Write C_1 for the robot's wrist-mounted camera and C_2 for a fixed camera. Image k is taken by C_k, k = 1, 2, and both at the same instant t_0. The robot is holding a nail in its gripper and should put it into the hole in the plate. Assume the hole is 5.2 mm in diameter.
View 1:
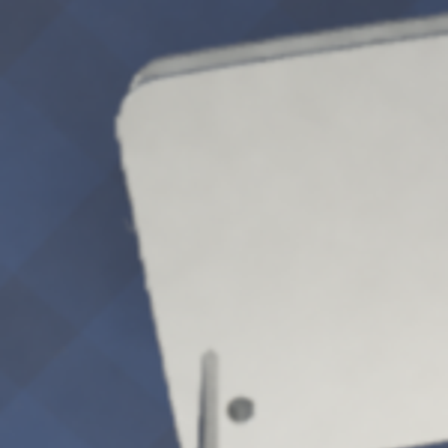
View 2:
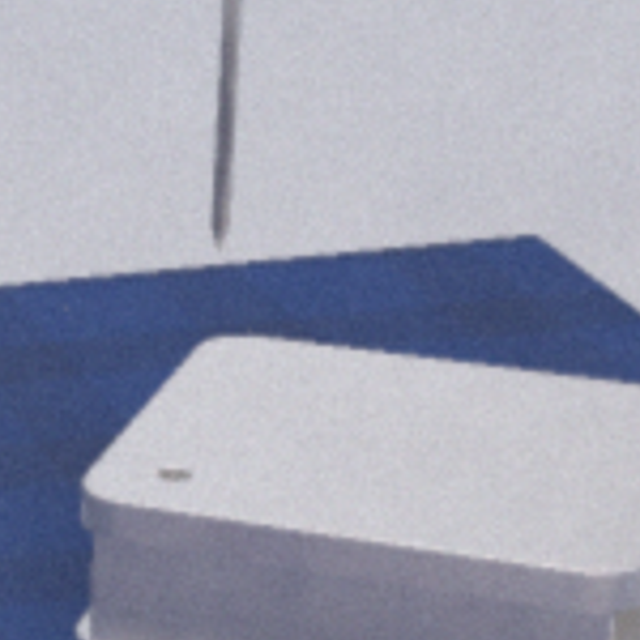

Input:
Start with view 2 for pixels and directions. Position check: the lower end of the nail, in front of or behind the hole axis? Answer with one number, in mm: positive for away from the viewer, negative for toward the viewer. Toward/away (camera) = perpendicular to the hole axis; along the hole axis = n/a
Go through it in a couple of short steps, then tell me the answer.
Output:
View 2: tip at (218, 252), hole at (173, 473)
View 1: tip at (210, 349), hole at (241, 411)
Let g be the gap along the axis, d the offset away from view 2's camera, and s the offset to the right in view 2
s ≈ 4.8 mm
In view 2 it looks 34.0 mm out along the axis: 0.92 g + 0.39 d = 34.0
In view 1 it looks -9.4 mm out along the axis: 0.43 g - 0.84 d - 0.33 s = -9.4
Solving: g = 27.1 mm, d = 23.2 mm
Answer: 23.2

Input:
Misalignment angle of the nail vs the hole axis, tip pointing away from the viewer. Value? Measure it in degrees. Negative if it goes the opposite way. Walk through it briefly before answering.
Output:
Tip at (218, 252)
30 mm back along its center line: (229, 60)
If it were straight, that would be at (230, 61)
The difference has a component of 0.9 px away from the viewer
At about 1.93 px/mm, that's 0.9 / 1.93 = 0.5 mm
Its back end leans asin(0.5 / 30) = 1° that way, so its tip points toward the viewer
Answer: -1

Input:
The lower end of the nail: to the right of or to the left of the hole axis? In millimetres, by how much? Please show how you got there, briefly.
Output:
Tip at (218, 252), hole at (173, 473)
Gap along the axis ≈ 27.1 mm
Pushed straight in, it lands at (209, 416)
Its miss has a component of 32.6 px to the right
Scale that way ≈ 6.73 px/mm
Offset = 32.6 / 6.73 = 4.8 mm
Answer: right, 4.8 mm
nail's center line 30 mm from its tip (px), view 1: (208, 439)
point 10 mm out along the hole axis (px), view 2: (176, 411)
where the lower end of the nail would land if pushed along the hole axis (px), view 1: (210, 288)

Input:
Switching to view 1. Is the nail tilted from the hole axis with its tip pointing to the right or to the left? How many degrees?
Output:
right, 1 degree

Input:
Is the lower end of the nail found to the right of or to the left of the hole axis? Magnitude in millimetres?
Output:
left, 4.6 mm

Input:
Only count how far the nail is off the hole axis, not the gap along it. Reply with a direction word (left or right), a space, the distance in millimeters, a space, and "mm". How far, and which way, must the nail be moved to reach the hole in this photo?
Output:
right 4.6 mm
